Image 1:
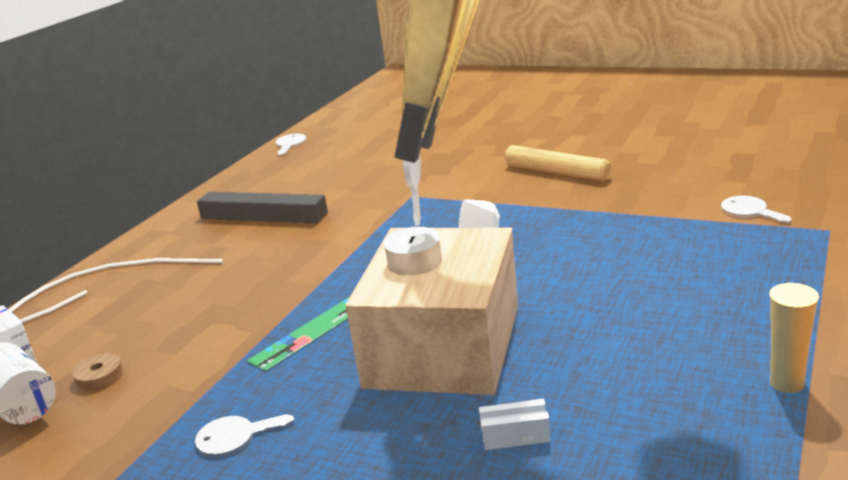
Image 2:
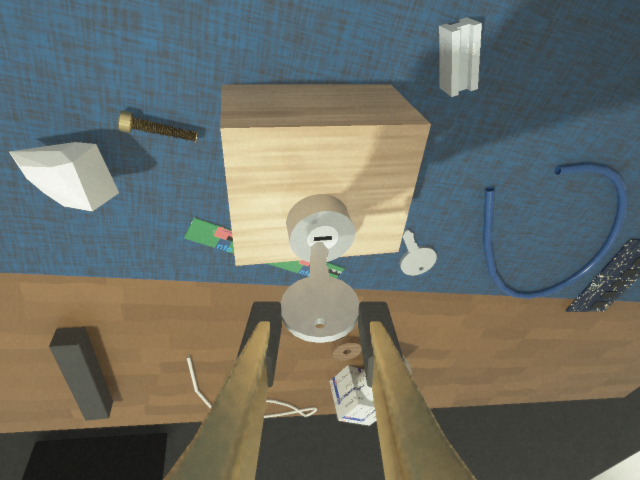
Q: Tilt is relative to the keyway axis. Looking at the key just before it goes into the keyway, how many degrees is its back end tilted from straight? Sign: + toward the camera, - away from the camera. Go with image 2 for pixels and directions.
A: +2.6°
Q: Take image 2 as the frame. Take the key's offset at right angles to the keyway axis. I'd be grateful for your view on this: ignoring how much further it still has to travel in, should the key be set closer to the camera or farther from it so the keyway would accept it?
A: farther
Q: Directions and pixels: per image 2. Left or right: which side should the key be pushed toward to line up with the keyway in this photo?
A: right
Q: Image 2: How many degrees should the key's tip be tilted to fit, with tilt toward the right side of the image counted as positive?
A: -10.5°
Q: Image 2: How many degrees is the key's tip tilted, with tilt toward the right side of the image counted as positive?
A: 10.5°
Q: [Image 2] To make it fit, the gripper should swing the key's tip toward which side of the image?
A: Left
